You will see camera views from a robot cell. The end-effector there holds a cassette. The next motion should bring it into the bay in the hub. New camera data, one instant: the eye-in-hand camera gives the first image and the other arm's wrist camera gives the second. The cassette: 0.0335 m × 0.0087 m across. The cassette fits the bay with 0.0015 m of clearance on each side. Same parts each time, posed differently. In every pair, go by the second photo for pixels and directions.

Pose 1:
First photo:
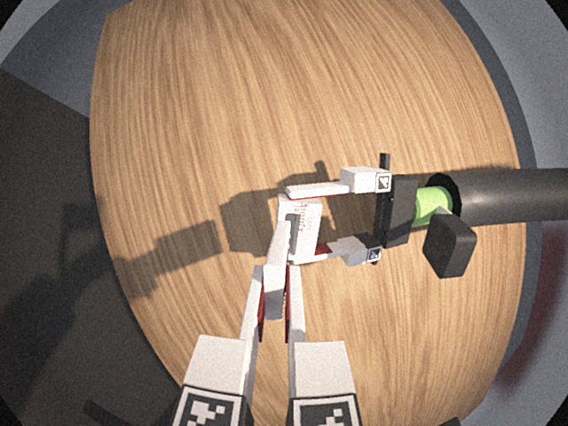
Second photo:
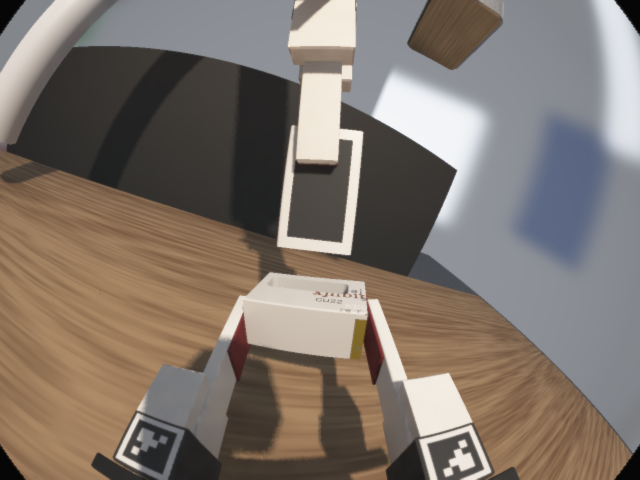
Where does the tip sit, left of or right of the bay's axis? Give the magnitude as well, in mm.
Right, 2.0 mm
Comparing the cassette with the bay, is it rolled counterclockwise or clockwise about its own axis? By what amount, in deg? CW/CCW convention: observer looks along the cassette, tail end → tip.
Counterclockwise, 4°
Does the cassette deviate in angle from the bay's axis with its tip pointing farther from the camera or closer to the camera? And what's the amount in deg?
Closer, 7°
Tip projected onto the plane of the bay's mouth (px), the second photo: (312, 280)

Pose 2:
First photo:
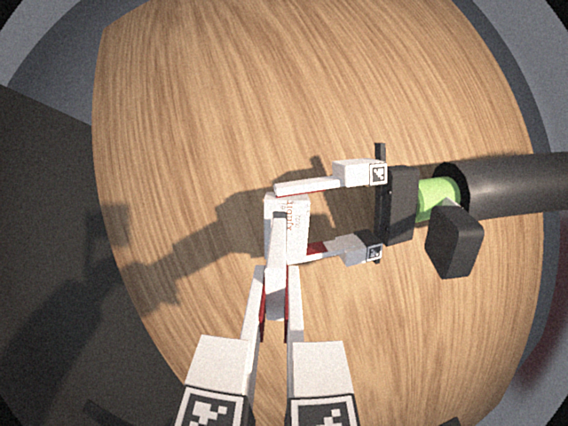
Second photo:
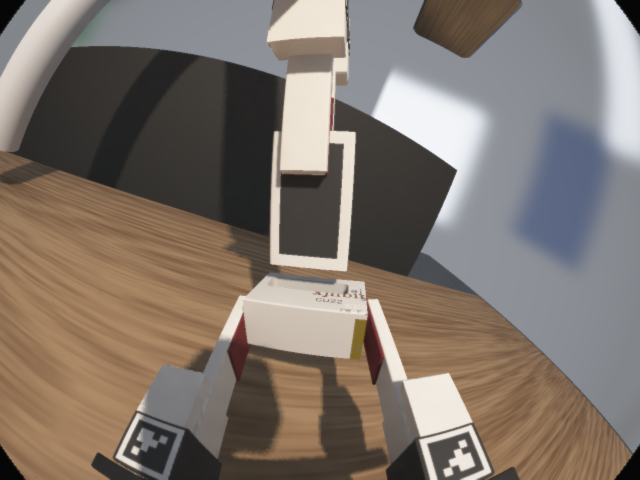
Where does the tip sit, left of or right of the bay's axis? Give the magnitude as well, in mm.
0.0 mm
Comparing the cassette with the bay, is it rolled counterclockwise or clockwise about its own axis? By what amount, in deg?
0°
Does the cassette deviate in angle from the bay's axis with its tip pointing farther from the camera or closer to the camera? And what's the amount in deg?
0°
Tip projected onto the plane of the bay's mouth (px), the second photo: (308, 285)
